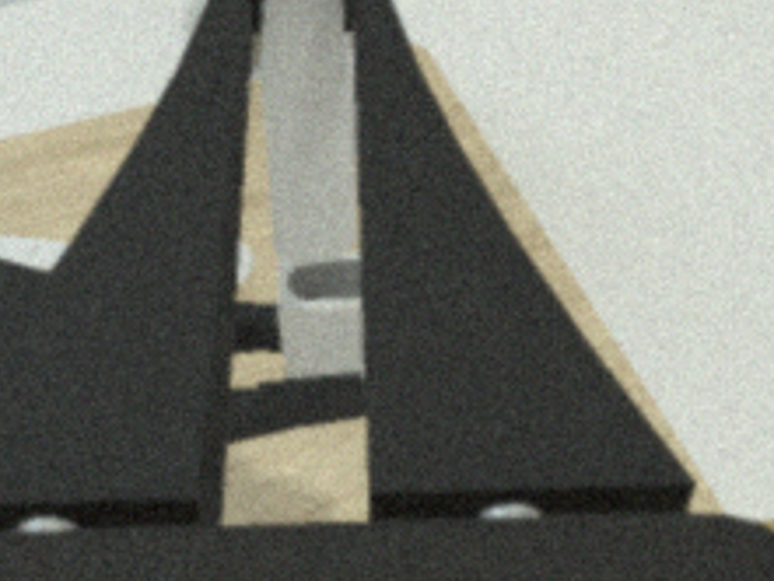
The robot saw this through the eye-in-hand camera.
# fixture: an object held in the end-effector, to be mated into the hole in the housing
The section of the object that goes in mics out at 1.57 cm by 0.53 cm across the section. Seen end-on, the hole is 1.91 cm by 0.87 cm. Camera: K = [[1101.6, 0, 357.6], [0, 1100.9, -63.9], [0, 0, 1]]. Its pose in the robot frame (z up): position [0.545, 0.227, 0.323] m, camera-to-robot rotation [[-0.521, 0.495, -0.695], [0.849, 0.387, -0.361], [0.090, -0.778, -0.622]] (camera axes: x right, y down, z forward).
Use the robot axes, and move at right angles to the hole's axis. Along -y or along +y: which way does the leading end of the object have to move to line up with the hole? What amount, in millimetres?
+y, 4 mm
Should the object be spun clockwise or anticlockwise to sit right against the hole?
clockwise
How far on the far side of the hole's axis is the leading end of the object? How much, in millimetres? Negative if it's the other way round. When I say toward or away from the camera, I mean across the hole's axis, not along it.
2
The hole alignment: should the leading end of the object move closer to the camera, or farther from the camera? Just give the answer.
Closer
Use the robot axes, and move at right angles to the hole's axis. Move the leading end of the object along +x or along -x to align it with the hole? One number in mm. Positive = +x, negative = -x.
-1
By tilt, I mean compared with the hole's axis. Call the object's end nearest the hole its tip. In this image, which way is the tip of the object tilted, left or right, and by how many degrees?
Left, 2.3 degrees
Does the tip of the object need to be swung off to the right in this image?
Yes.
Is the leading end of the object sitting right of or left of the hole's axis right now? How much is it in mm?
Left, 4 mm
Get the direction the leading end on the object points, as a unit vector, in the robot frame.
[-0.01, 0.10, -0.99]
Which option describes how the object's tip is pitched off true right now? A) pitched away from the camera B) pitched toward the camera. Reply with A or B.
B
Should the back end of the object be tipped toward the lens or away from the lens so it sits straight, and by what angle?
Toward the lens, 2.2°
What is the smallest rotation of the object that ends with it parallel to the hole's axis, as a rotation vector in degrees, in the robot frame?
[0, 3, 0]
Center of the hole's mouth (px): (336, 279)
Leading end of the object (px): (315, 256)
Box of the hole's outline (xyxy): [288, 259, 385, 300]
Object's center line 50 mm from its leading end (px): (308, 65)
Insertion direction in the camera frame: [0.04, 0.78, 0.63]
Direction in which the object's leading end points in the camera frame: [0.00, 0.80, 0.59]
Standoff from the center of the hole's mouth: 6 mm
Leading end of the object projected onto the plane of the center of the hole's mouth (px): (317, 274)
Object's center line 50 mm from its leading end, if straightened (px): (297, 74)
